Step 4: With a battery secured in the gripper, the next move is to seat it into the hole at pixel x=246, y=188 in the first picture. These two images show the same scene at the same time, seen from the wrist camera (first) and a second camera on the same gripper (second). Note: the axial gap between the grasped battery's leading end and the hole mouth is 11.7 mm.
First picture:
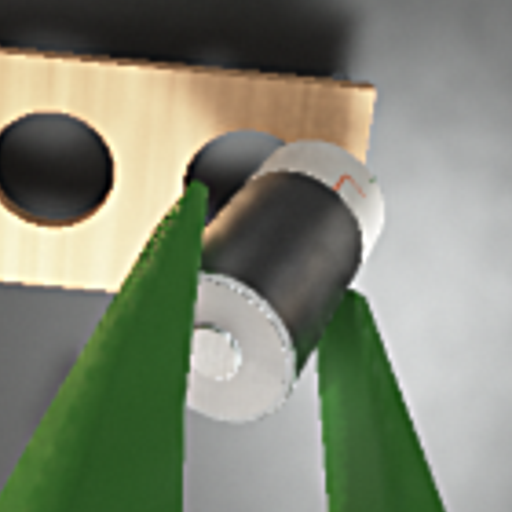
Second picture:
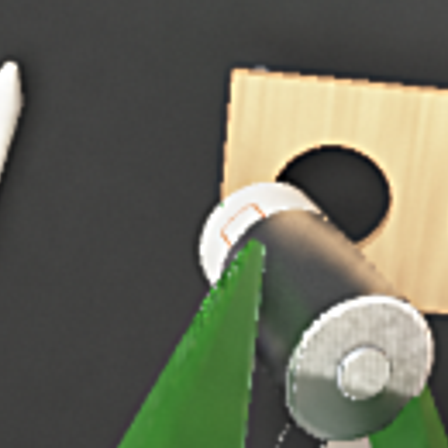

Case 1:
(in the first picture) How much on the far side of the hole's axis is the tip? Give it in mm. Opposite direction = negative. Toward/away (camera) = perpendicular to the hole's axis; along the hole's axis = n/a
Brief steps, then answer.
The first picture: tip at (320, 200), hole at (246, 188)
The second picture: tip at (261, 240), hole at (331, 201)
Let g be the gap along the axis, d the offset away from the first picture's camera, and s the offset to the right in the first picture
s ≈ 14.8 mm
In the first picture it looks 1.9 mm out along the axis: 0.46 g + 0.89 d - 0.07 s = 1.9
In the second picture it looks 7.4 mm out along the axis: 0.41 g - 0.91 d = 7.4
Solving: g = 11.8 mm, d = -2.8 mm
Answer: -2.8

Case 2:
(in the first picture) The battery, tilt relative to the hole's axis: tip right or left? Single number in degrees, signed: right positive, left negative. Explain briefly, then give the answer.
Tip at (320, 200)
50 mm back along its center line: (214, 349)
If it were straight, that would be at (339, 361)
The difference has a component of 124.6 px left
At about 6.67 px/mm, that's 124.6 / 6.67 = 18.7 mm
Its rear end leans asin(18.7 / 50) = 22° that way, so its tip points right
Answer: 22

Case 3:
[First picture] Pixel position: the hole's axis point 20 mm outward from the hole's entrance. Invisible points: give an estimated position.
(244, 238)

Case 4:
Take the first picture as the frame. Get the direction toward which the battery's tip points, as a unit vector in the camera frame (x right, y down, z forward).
[0.36, -0.27, 0.89]

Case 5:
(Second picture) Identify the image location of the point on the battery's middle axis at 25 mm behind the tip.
(305, 297)

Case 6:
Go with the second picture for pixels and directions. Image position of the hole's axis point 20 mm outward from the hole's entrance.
(333, 244)

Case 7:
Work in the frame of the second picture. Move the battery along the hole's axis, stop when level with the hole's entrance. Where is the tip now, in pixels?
(264, 216)

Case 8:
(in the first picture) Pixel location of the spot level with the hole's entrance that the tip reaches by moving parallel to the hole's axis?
(317, 173)

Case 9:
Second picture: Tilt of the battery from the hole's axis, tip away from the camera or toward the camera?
away

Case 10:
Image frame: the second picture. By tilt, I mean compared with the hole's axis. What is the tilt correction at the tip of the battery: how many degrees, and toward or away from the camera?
2° toward the camera
